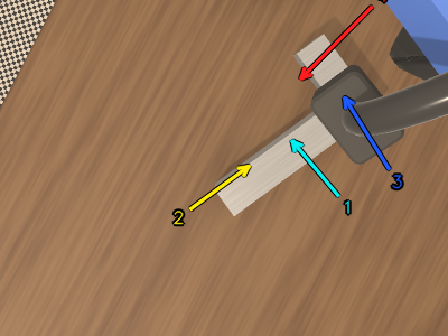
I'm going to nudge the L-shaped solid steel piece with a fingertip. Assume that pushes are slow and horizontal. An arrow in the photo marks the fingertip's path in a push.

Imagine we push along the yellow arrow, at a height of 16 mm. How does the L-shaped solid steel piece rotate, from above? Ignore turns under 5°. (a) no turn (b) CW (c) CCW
a
